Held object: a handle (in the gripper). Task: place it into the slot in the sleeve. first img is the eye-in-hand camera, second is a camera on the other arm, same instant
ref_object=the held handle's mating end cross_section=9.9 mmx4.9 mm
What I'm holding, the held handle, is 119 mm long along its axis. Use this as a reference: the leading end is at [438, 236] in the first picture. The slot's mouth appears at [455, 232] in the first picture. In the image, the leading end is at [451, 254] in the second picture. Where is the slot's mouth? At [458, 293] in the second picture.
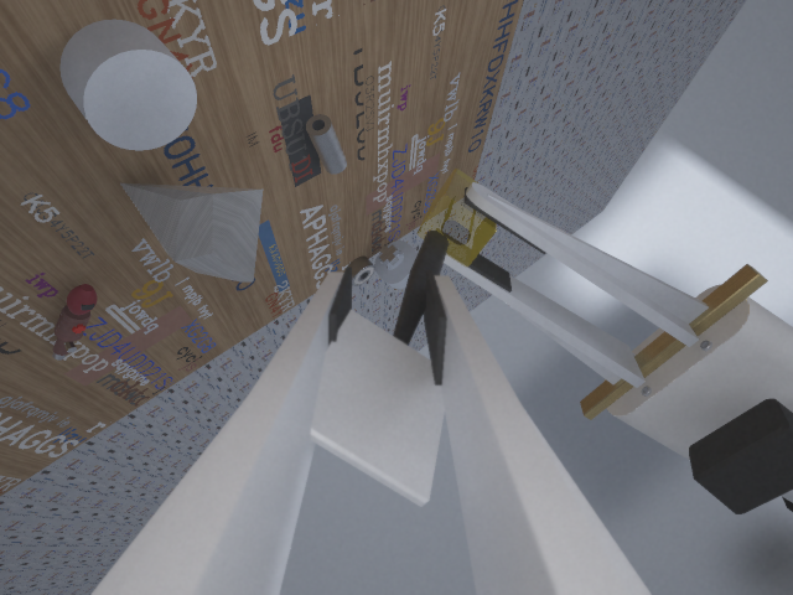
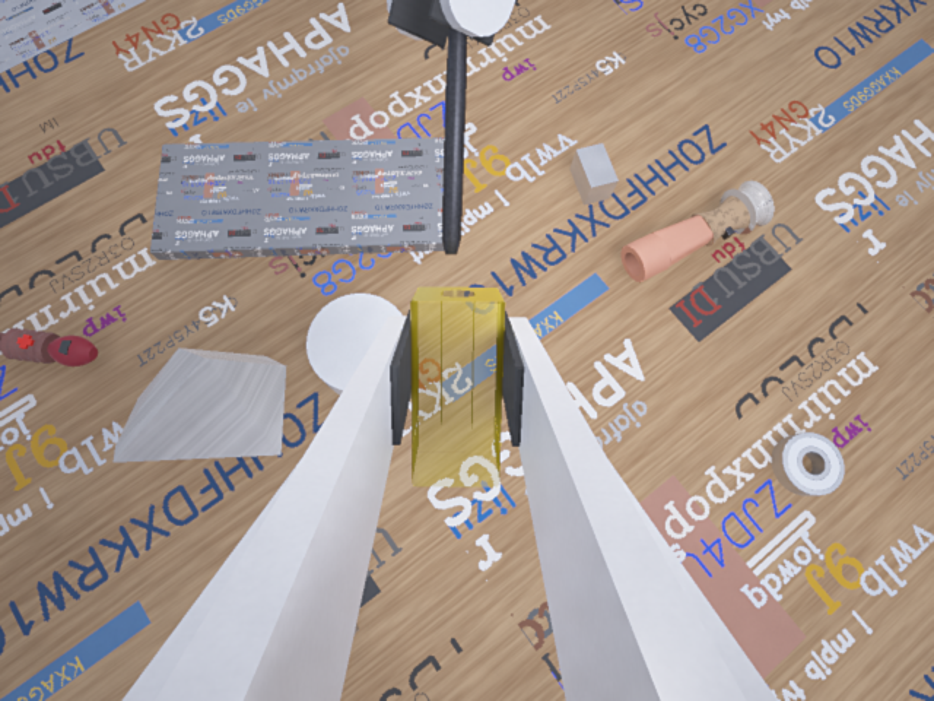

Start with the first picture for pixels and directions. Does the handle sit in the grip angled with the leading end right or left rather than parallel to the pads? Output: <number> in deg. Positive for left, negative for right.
-12

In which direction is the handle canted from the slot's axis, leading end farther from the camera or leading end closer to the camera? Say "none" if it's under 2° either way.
none

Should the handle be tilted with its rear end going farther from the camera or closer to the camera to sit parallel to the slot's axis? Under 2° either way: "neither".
neither

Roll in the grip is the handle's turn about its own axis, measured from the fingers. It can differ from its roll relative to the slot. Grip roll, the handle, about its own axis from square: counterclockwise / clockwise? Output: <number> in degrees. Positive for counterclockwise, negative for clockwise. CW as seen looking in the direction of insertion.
-29

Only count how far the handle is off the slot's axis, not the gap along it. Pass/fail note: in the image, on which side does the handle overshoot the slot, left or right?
Left
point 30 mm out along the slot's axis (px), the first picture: [447, 262]
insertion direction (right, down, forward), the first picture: [0.21, -0.47, 0.86]
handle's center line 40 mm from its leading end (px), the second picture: [456, 82]
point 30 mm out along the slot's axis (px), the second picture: [459, 165]
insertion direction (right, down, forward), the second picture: [-0.02, 0.97, 0.23]
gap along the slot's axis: 9 mm
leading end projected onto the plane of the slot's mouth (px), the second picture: [450, 290]
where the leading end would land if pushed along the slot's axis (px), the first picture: [441, 228]

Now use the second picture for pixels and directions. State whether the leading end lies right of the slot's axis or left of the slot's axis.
left

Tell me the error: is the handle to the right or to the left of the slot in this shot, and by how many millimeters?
To the left, 2 millimeters
